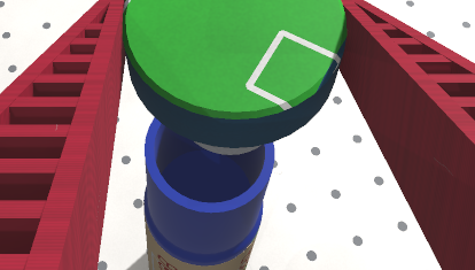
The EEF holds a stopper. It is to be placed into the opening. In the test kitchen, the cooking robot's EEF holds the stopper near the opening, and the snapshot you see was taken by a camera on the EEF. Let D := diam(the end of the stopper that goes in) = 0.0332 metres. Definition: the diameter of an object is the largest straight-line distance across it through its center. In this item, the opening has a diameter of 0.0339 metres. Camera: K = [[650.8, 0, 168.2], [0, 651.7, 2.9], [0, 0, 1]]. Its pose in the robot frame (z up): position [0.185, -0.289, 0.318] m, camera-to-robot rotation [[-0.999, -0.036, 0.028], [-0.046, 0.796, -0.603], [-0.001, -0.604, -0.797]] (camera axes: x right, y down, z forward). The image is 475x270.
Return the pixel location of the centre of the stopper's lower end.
(228, 107)
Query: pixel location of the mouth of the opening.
(209, 148)
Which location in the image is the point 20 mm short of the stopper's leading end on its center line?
(230, 65)
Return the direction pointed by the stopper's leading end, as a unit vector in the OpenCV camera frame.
[0.05, 0.60, 0.80]
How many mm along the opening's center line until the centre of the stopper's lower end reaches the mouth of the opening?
37 mm
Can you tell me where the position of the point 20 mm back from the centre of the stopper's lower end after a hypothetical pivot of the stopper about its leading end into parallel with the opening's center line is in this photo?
(235, 65)
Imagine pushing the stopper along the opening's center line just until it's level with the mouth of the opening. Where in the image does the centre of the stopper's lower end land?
(219, 165)
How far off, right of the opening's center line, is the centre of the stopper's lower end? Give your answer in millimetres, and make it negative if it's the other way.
4
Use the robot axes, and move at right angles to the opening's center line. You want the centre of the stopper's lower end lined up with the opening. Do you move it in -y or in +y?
-y
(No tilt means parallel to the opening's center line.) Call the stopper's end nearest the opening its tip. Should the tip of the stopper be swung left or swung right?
It should be swung left.
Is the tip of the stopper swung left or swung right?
It's swung right.
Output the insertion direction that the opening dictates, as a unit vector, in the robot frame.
[0.00, 0.00, -1.00]
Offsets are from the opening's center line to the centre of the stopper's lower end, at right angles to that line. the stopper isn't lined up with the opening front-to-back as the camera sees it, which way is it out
forward, toward the camera
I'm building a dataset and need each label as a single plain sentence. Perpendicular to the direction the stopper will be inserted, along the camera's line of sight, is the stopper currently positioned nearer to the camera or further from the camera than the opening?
It is positioned nearer to the camera.
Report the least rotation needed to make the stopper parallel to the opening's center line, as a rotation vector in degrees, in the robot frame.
[0, -3, 0]
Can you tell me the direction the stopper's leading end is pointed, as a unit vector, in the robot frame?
[-0.05, 0.00, -1.00]
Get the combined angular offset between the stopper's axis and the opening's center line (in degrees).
3
